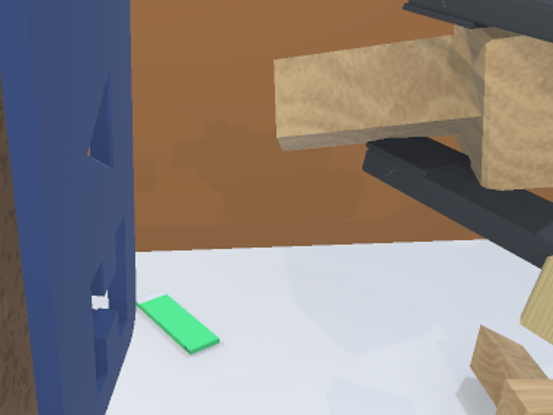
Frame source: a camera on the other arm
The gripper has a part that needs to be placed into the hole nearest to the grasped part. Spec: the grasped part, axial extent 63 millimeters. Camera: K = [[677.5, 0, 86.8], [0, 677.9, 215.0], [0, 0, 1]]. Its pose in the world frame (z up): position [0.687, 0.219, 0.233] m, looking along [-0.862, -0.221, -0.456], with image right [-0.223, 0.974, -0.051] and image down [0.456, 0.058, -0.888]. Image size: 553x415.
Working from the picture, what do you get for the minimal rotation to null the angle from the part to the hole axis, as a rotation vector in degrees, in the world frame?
[-9, 0, 0]

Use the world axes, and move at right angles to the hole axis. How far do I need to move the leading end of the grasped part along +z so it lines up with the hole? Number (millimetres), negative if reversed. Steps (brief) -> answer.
Move toward the bottom of the picture ≈ 5.9 mm, along [0.34, -0.02, -0.94]
Move to the far side ≈ -4.7 mm, along [-0.94, 0.04, -0.34]
z: 5.9 × -0.94 + -4.7 × -0.34 = -3.9 mm
=> -3.9

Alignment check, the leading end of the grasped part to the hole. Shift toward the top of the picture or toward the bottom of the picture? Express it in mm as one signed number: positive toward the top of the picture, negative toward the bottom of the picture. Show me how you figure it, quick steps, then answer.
Leading end at (277, 116), hole at (104, 131)
Gap along the axis ≈ 44.4 mm
Pushed straight in, it lands at (109, 109)
Its miss has a component of 22.1 px toward the top of the picture
Scale that way ≈ 3.73 px/mm
Offset = 22.1 / 3.73 = 5.9 mm
=> -5.9

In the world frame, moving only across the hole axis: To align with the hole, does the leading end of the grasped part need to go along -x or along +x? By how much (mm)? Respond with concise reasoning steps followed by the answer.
Move toward the bottom of the picture ≈ 5.9 mm, along [0.34, -0.02, -0.94]
Move to the far side ≈ -4.7 mm, along [-0.94, 0.04, -0.34]
x: 5.9 × 0.34 + -4.7 × -0.94 = 6.4 mm
=> +x, 6.4 mm

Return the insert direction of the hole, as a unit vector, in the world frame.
[-0.05, -1.00, 0.00]

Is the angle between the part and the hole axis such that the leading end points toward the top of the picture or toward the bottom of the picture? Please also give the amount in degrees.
Down, 9°

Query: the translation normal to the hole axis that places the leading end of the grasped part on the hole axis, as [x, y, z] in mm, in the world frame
[6.4, -0.3, -4.0]

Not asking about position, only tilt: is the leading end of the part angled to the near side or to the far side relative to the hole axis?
Far side

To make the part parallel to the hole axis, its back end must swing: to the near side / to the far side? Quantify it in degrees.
Far side, 3°
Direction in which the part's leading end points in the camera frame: [-0.94, 0.07, 0.33]
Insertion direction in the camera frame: [-0.96, -0.08, 0.26]
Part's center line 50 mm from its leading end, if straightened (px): (496, 125)
